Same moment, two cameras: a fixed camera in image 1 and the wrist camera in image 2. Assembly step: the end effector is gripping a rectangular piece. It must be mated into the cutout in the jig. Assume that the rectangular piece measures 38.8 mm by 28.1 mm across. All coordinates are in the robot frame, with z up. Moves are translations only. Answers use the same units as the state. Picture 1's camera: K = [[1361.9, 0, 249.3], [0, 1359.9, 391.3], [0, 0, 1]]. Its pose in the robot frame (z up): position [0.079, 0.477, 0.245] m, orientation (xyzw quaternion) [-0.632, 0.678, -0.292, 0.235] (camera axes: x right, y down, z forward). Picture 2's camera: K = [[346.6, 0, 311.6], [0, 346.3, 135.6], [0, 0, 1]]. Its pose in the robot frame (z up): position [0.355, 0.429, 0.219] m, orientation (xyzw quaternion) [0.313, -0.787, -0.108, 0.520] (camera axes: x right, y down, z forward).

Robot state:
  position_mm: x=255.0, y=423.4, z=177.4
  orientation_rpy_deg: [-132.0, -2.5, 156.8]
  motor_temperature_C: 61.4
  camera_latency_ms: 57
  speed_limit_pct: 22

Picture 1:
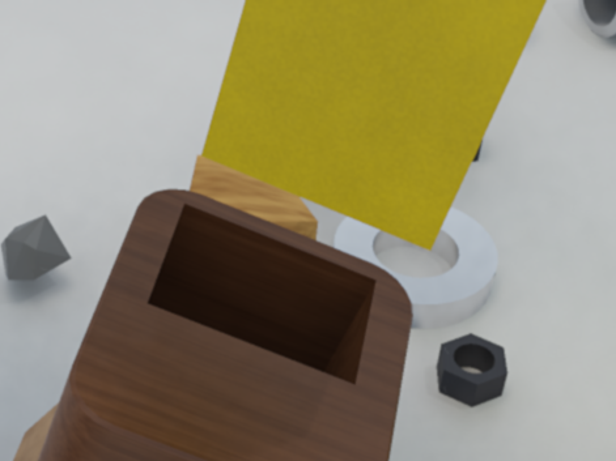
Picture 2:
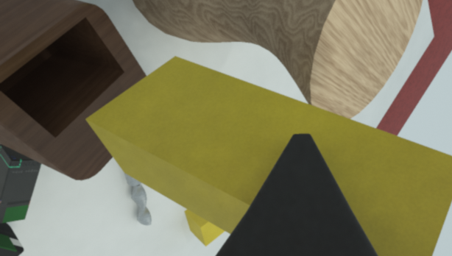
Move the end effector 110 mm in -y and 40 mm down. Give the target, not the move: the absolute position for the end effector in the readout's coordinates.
x=255.0, y=313.4, z=137.4
